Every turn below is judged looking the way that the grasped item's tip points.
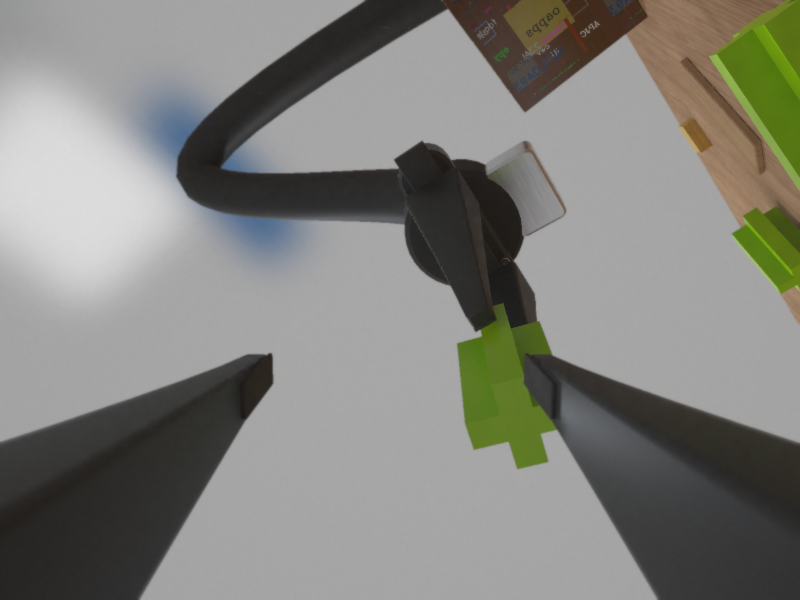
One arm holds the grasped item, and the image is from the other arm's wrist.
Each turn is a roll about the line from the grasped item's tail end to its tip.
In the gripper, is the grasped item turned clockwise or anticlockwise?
Anticlockwise

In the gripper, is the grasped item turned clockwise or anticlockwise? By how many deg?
15 degrees anticlockwise

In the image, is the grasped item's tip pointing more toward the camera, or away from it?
Toward
